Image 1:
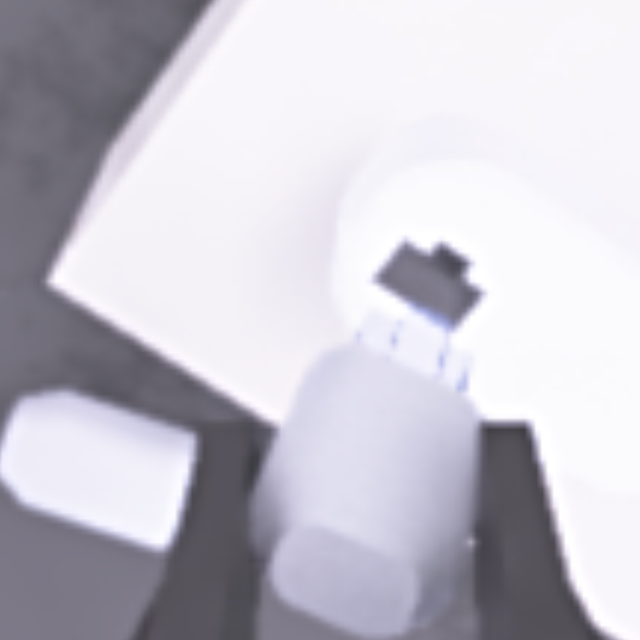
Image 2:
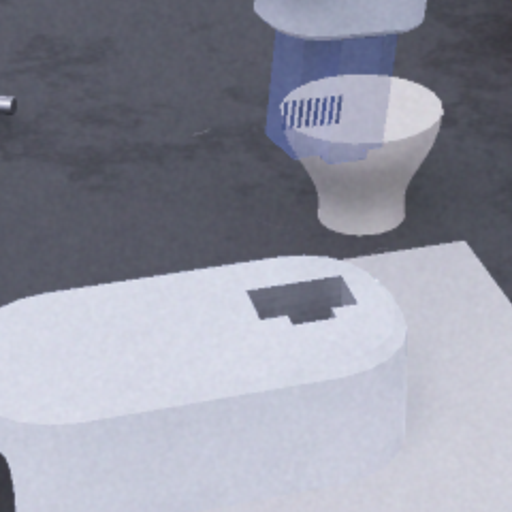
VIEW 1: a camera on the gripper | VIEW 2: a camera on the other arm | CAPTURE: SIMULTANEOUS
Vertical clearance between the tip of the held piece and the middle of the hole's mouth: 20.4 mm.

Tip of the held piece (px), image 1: [408, 355]
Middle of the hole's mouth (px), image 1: [428, 286]
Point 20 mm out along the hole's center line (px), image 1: [427, 372]
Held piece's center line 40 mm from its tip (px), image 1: [351, 556]
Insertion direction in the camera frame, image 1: [0.04, -0.43, 0.90]
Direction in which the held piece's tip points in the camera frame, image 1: [0.14, -0.36, 0.92]
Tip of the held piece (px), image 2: [323, 142]
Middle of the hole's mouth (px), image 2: [301, 297]
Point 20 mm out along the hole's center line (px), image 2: [298, 146]
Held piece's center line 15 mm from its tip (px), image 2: [338, 17]
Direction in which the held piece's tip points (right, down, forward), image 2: [-0.11, 0.86, 0.49]
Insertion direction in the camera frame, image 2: [0.01, 0.85, 0.52]
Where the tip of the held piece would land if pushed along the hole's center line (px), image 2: [325, 296]
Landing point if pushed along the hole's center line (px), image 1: [412, 269]
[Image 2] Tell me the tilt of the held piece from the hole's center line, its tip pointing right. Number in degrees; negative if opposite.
-6.8
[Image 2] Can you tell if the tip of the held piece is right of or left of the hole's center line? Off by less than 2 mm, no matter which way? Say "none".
Right
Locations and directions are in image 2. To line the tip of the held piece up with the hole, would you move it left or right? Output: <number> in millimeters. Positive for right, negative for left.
-2.8
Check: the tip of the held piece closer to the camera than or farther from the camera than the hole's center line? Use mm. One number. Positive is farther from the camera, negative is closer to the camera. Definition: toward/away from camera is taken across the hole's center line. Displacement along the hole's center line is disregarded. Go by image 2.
0.1
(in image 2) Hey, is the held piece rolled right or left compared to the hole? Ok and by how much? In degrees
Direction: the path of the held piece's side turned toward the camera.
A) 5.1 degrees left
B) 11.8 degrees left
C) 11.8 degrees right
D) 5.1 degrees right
C
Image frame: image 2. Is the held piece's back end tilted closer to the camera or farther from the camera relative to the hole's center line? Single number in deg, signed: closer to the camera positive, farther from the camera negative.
-1.7
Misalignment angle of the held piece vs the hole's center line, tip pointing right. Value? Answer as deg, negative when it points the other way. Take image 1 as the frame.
5.6
